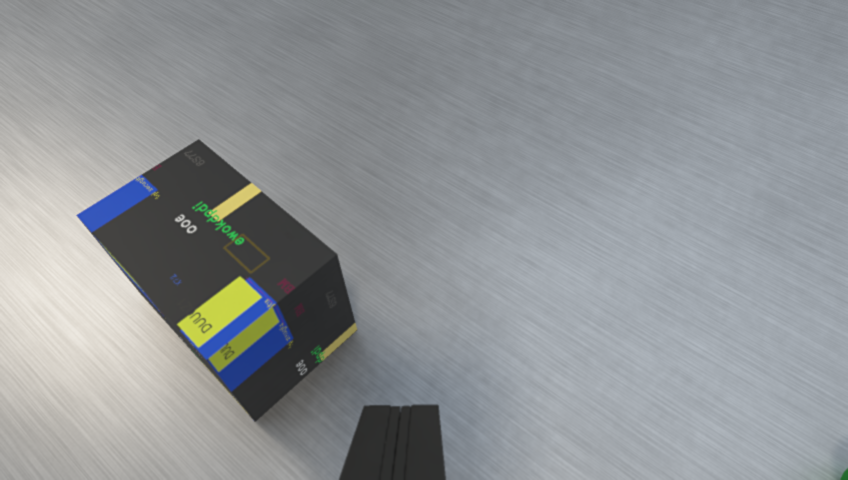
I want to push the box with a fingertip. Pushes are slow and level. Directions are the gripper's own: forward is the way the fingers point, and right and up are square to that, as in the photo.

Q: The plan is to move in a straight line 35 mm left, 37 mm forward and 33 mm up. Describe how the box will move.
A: It slides, and turns counterclockwise by about 10° (seen from above).
